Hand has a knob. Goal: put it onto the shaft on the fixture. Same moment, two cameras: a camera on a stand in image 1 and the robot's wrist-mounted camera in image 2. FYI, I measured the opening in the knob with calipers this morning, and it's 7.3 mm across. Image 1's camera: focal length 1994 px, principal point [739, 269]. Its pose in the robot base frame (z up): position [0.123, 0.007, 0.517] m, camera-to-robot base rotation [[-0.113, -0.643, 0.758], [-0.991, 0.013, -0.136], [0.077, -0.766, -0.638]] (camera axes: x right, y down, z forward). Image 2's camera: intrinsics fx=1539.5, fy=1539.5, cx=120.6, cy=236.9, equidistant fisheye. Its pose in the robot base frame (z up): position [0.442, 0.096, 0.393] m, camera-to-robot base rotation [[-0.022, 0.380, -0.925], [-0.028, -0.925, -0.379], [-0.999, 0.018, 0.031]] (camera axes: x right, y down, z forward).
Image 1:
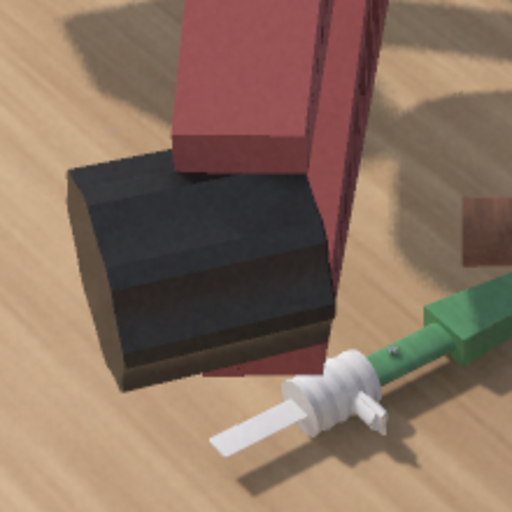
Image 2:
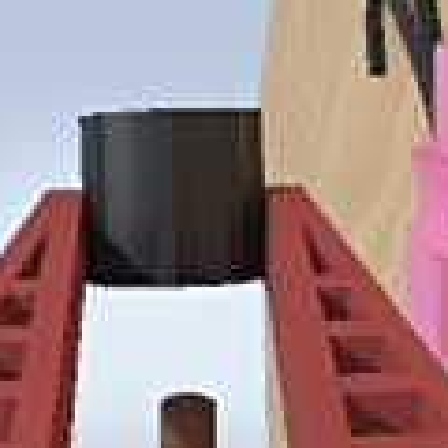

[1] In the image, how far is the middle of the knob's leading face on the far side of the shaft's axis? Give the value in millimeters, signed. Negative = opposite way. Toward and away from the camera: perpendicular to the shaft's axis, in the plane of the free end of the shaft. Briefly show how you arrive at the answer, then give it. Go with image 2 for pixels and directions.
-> Image 2: leading end at [176, 283], shaft at [187, 405]
Image 1: leading end at [302, 235], shaft at [462, 232]
Let g be the gap along the axis, d the offset away from image 2's camera, and s the offset to the right in image 2
s ≈ -1.1 mm
In image 2 it looks 14.3 mm out along the axis: 0.88 g + 0.48 d = 14.3
In image 1 it looks 0.2 mm across the axis (down is positive): 0.63 d + 0.77 s = 0.2
Solving: g = 15.3 mm, d = 1.7 mm
So: 1.7

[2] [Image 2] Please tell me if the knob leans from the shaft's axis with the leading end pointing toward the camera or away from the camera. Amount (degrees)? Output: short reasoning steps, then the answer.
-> If it were straight, the knob would be seen about 66° from end-on
It's seen about 86° from end-on
Its tail end leans 86 - 66 = 20° away from the camera, so its leading end points toward the camera
So: toward, 20°

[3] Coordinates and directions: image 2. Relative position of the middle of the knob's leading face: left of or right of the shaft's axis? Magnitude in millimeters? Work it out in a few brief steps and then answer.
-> Leading end at [176, 283], shaft at [187, 405]
Gap along the axis ≈ 15.4 mm
Pushed straight on, it lands at [178, 399]
Its miss has a component of 9.2 px left
Scale that way ≈ 8.28 px/mm
Offset = 9.2 / 8.28 = 1.1 mm
So: left, 1.1 mm

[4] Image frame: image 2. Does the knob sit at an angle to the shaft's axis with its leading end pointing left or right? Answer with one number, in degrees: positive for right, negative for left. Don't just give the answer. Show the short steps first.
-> Leading end at [176, 283]
10 mm back along its center line: [173, 197]
If it were straight, that would be at [175, 203]
The difference has a component of 1.6 px left
At about 8.65 px/mm, that's 1.6 / 8.65 = 0.2 mm
Its tail end leans asin(0.2 / 10) = 1° that way, so its leading end points right
So: 1
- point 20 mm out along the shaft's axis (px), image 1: [256, 234]
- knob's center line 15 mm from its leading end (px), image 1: [147, 270]
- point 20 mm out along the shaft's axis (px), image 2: [185, 252]
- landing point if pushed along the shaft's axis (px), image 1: [462, 233]
